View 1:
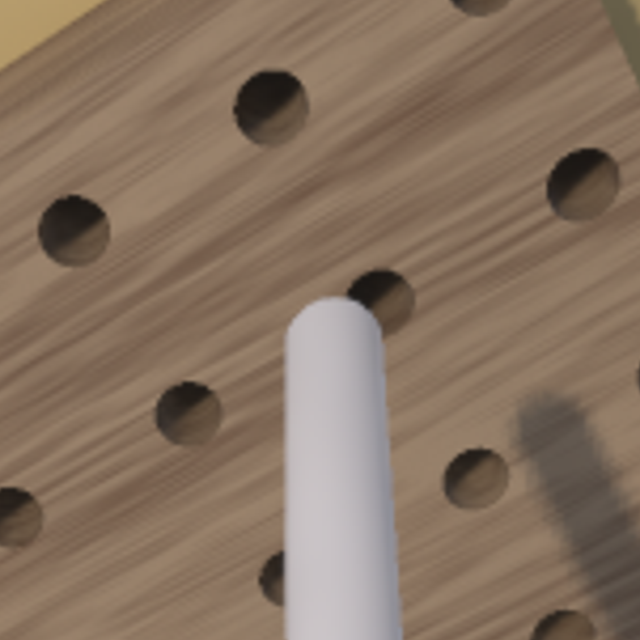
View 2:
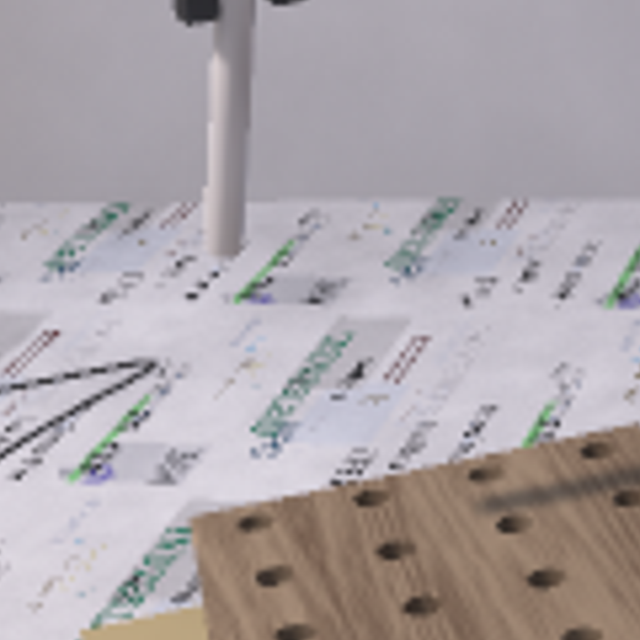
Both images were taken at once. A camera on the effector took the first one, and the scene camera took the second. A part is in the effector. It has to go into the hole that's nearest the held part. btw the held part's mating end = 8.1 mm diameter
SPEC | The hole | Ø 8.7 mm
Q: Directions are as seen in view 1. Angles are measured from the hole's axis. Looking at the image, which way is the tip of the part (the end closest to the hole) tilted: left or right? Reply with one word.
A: right
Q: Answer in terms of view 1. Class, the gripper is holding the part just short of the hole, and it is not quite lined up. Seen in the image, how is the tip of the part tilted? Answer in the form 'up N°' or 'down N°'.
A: up 13°
